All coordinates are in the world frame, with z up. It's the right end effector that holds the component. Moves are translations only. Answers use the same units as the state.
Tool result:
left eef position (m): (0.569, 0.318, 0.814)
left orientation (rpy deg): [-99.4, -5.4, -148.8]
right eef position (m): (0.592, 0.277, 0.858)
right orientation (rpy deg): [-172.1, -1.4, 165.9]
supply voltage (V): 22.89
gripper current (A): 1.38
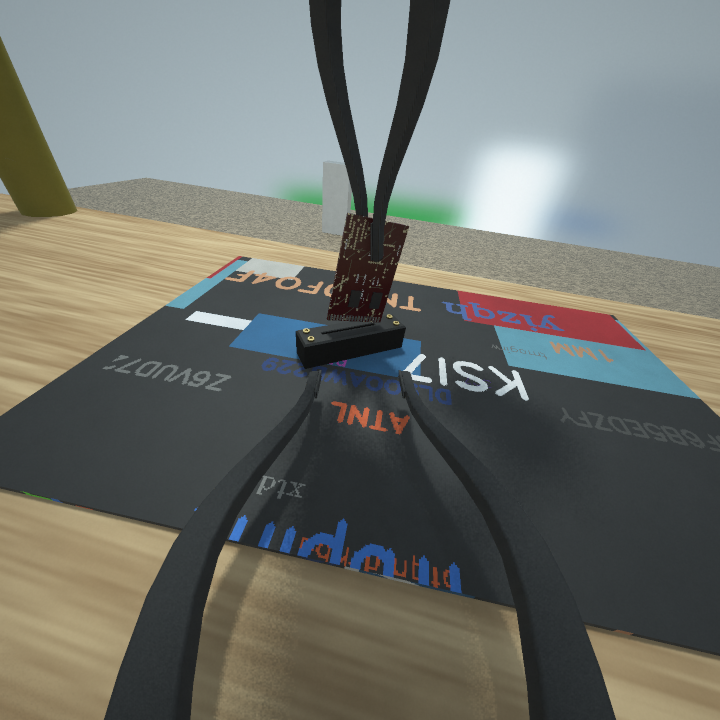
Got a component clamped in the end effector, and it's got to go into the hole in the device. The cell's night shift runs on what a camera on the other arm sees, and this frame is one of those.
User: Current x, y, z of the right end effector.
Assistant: (0.592, 0.277, 0.858)

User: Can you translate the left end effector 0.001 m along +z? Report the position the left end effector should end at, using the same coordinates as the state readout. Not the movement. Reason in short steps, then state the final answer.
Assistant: Now at (0.569, 0.318, 0.814)
Move by (0.000, 0.000, 0.001)
x: 0.569 + 0.000 = 0.569
y: 0.318 + 0.000 = 0.318
z: 0.814 + 0.001 = 0.815
Answer: (0.569, 0.318, 0.815)

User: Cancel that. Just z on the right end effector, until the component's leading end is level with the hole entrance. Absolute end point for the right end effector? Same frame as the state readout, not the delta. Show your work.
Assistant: Now at (0.592, 0.277, 0.858)
Move by (0.000, 0.000, -0.005)
x: 0.592 + 0.000 = 0.592
y: 0.277 + 0.000 = 0.277
z: 0.858 - 0.005 = 0.853
Answer: (0.592, 0.277, 0.853)
